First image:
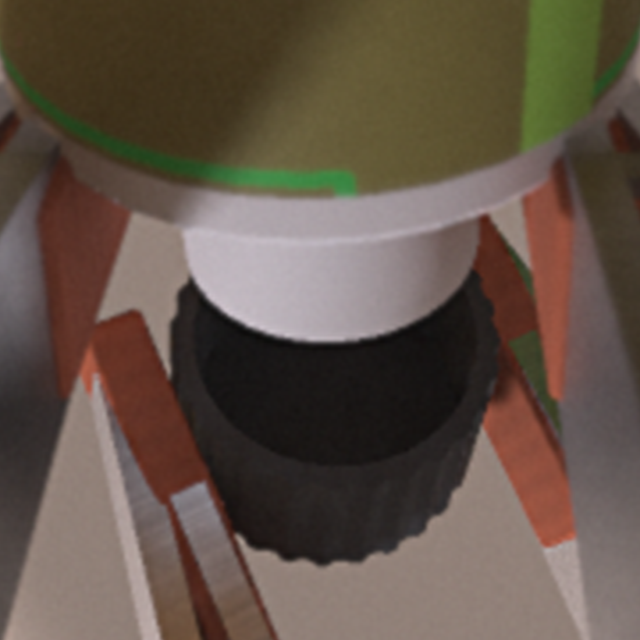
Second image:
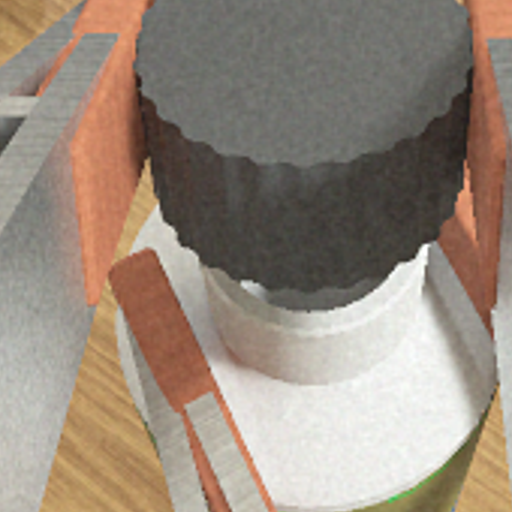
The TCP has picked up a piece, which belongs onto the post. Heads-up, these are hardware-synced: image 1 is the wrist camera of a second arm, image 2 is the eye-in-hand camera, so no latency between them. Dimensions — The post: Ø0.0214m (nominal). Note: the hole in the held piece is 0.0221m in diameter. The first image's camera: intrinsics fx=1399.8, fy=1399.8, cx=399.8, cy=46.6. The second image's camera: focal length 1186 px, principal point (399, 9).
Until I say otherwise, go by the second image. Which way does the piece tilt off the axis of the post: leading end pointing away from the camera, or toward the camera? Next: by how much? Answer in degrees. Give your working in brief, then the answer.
If it were straight, the piece would be seen about 28° from end-on
It's seen about 42° from end-on
Its rear end leans 42 - 28 = 14° away from the camera, so its leading end points toward the camera
Answer: Toward, 14°
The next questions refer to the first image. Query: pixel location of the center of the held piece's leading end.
(336, 331)
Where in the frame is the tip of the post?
(332, 235)
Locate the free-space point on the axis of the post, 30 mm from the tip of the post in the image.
(342, 490)
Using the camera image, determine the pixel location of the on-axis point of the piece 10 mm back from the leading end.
(328, 392)
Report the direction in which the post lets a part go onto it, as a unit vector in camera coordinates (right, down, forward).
[0.00, -0.81, -0.59]
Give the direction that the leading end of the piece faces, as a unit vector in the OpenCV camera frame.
[0.10, -0.66, -0.75]
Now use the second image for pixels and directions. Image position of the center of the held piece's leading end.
(310, 163)
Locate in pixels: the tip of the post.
(313, 219)
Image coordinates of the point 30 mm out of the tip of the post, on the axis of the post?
(306, 33)
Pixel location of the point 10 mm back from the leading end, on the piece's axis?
(307, 77)
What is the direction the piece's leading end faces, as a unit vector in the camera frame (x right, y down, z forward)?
[-0.03, 0.76, 0.65]
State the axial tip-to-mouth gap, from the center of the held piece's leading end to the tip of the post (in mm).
10.5 mm
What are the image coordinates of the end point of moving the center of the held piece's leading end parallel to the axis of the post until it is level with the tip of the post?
(312, 218)
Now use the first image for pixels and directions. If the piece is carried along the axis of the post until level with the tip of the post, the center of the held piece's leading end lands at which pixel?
(332, 233)
